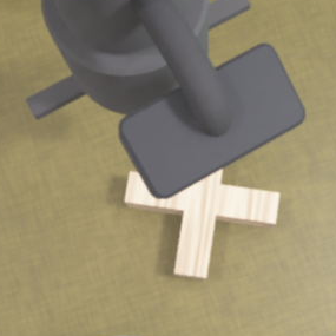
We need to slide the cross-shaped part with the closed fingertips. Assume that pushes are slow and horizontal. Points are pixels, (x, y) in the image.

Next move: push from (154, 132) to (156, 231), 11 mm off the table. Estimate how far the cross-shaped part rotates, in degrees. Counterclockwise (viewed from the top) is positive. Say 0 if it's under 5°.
41
